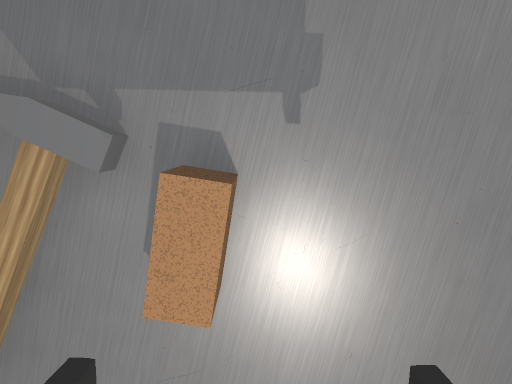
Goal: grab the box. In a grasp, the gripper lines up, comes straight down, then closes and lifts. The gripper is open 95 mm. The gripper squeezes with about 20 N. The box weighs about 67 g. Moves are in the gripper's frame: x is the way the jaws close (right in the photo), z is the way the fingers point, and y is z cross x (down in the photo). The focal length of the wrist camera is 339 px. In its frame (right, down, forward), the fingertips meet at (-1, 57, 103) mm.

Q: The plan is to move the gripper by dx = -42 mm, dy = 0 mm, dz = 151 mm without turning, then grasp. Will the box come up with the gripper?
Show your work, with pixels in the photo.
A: Open fingertips: (135, 235) and (262, 238)
Their height above the table: 23 mm
Way in: clear.
The fingers overlap it by 41 mm from their tips.
Width at the pads: 45 mm
Once gripped, the pads press on it about 5° from head-on.
Weight: about 67 g
Center of mass: (195, 238), 2 mm horizontally from the middle of where it's gripped
The pads can hold that.
Answer: Yes.
